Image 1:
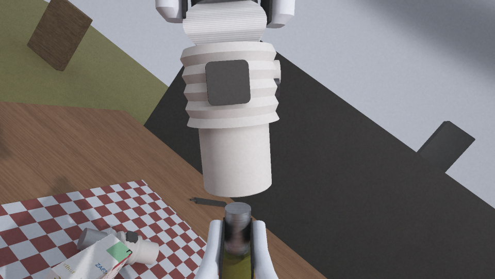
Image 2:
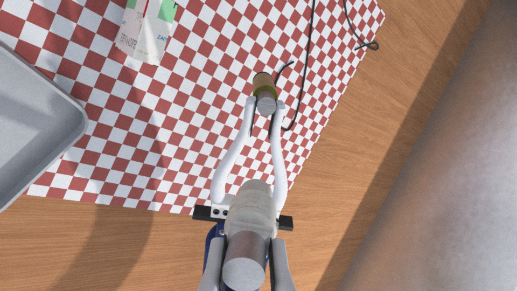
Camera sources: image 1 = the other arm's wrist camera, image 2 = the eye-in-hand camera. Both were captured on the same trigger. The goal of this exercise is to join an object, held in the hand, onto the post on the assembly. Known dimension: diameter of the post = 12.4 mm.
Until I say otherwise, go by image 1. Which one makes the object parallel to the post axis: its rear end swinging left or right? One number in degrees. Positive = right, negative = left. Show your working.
Leading end at (238, 184)
30 mm back along its center line: (230, 80)
If it were straight, that would be at (240, 79)
The difference has a component of 10.2 px left
At about 3.7 px/mm, that's 10.2 / 3.7 = 2.8 mm
Its rear end leans asin(2.8 / 30) = 5° that way, so its leading end points right
Answer: 5
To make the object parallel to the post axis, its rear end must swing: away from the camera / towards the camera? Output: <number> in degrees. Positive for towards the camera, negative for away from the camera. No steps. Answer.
3
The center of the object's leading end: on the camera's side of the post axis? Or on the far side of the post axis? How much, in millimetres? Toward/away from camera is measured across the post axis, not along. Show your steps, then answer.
Image 1: leading end at (238, 184), post at (238, 207)
Image 2: leading end at (255, 193), post at (266, 106)
Let g be the gap along the axis, d the offset away from image 1's camera, and s the offset to the right in image 1
s ≈ -0.1 mm
In image 1 it looks 6.6 mm out along the axis: 0.89 g + 0.45 d = 6.6
In image 2 it looks 49.9 mm out along the axis: 0.27 g - 0.91 d + 0.3 s = 49.9
Solving: g = 30.6 mm, d = -45.8 mm
Answer: 45.8 mm to the camera's side
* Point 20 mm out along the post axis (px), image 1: (238, 167)
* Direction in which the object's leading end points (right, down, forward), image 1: [0.07, 0.98, 0.19]
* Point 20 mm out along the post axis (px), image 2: (268, 116)
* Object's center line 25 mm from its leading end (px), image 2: (252, 217)
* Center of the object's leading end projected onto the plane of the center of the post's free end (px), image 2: (255, 169)
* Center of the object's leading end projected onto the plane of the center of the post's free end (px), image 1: (236, 274)
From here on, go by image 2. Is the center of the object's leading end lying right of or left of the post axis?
Left
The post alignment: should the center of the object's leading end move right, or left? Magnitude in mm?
10.2 mm right
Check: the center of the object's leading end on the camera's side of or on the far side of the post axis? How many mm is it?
44.4 mm to the far side
